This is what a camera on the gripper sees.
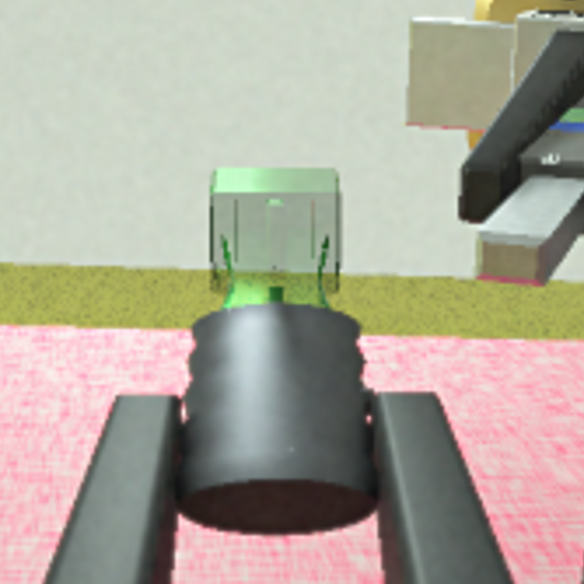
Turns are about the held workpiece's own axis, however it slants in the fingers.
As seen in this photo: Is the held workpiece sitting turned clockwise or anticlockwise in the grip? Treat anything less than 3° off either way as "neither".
neither
